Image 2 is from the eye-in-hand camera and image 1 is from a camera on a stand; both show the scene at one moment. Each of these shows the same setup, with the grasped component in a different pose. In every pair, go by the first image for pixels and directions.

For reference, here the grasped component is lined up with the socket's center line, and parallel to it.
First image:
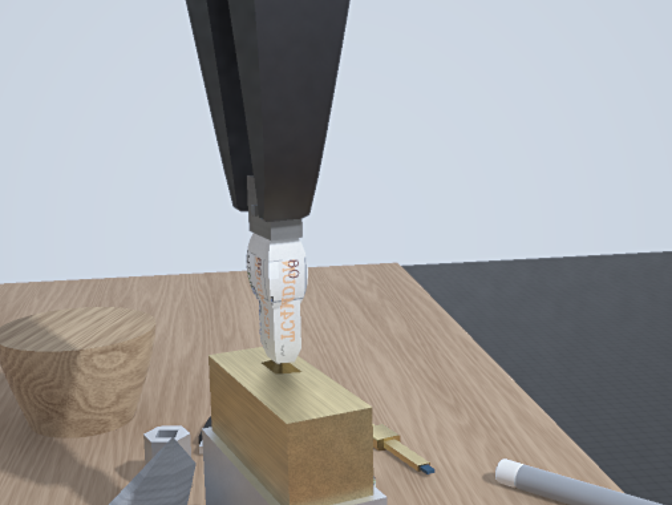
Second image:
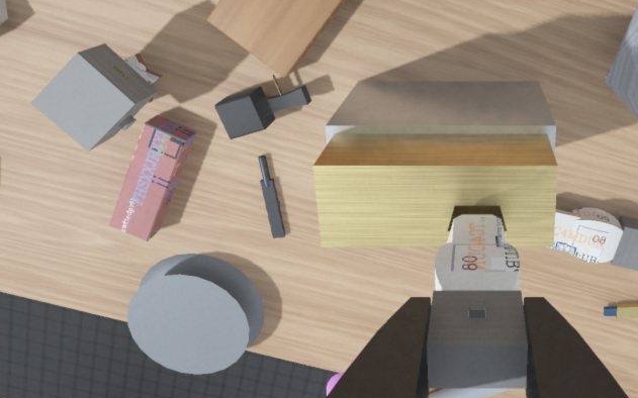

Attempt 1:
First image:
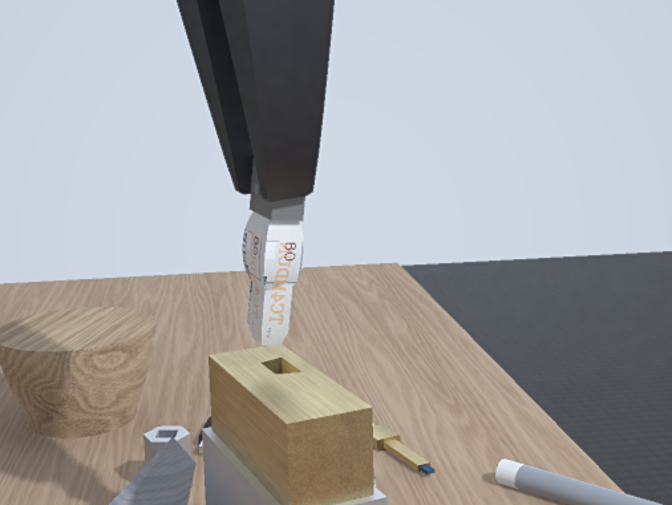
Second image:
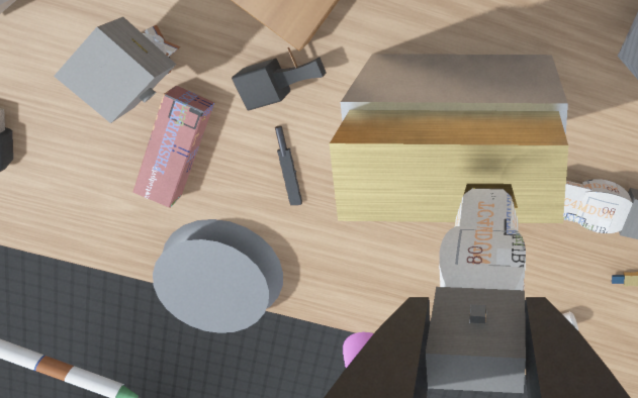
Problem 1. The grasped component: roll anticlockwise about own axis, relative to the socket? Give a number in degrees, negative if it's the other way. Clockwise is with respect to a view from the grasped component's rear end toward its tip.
0
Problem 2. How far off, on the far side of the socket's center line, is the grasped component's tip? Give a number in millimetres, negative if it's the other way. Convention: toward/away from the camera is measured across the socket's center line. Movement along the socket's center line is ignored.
-2.3
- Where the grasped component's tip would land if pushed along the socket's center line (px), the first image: x=265, y=369

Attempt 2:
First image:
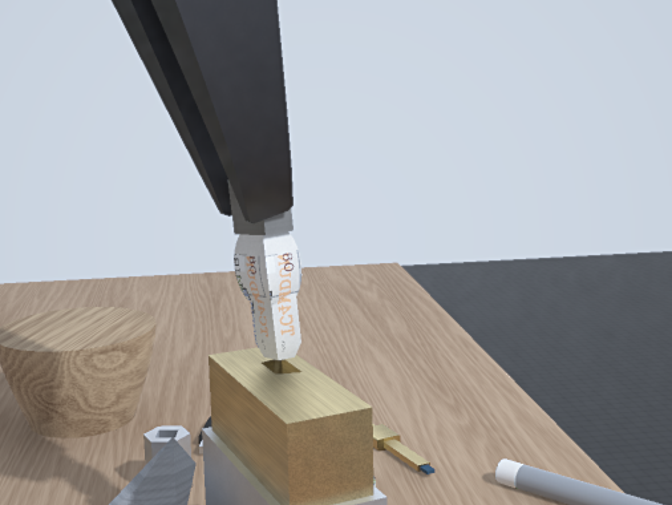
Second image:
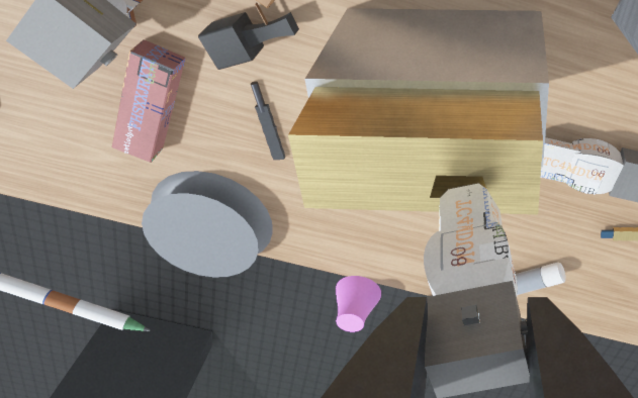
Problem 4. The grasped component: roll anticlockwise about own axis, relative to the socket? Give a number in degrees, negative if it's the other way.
11
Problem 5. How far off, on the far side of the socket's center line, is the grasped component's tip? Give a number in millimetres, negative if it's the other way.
2.0
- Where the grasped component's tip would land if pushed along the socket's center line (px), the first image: x=278, y=364

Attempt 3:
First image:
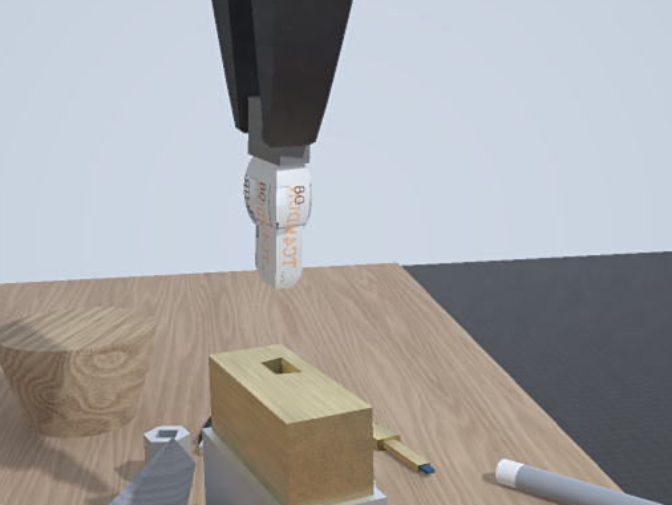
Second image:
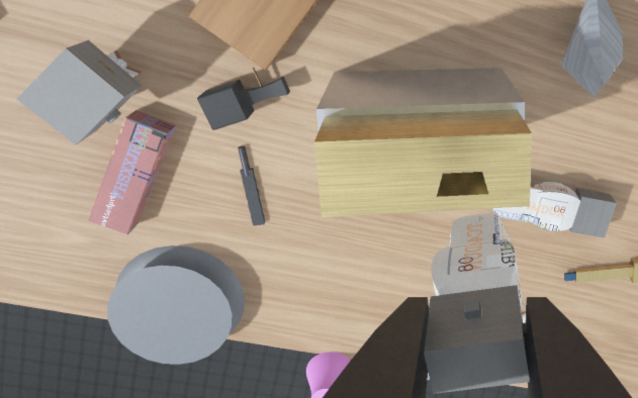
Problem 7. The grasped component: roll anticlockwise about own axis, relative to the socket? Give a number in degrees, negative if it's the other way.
9
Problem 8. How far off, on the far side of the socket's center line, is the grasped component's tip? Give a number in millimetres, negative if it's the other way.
1.9
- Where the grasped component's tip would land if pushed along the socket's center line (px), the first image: x=278, y=364

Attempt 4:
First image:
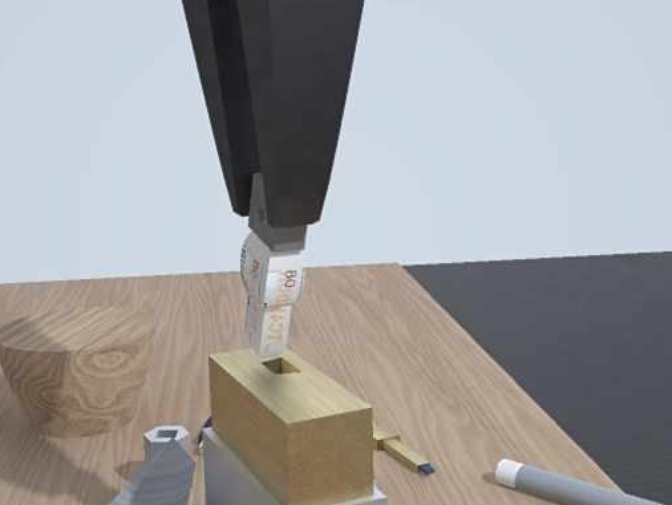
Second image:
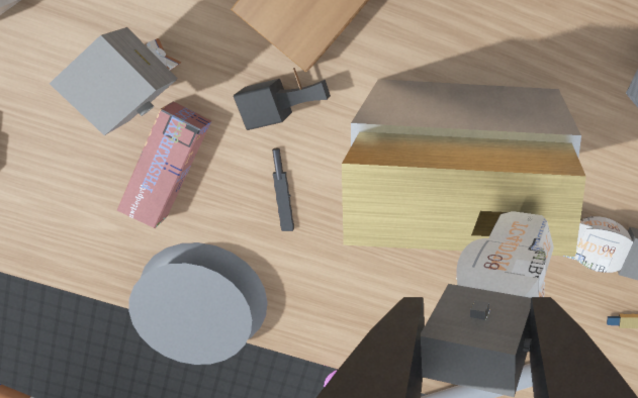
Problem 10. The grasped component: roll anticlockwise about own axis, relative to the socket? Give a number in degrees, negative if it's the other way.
3
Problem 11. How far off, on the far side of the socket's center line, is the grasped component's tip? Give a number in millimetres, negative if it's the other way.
5.7
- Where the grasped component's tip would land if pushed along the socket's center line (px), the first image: x=262, y=362

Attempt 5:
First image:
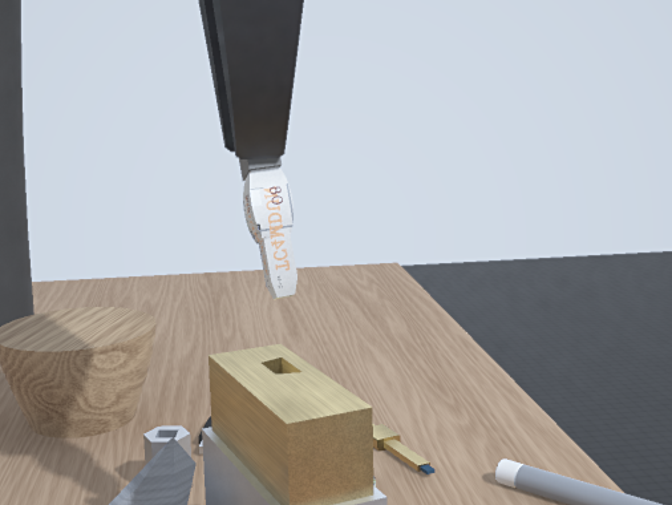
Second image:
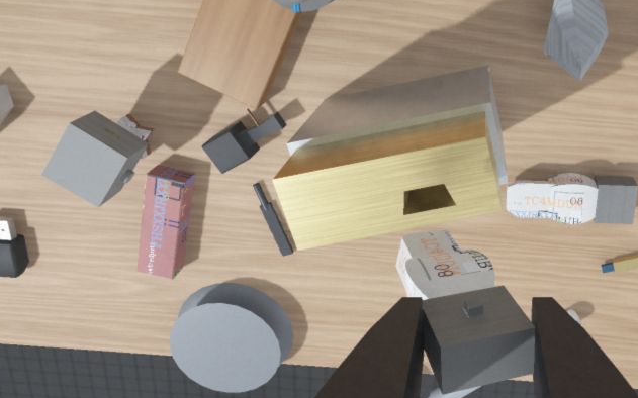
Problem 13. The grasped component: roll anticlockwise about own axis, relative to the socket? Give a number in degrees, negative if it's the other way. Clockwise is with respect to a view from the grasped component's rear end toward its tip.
-12
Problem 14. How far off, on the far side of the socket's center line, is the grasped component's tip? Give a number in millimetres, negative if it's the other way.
0.7
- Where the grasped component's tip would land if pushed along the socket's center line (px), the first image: x=286, y=365
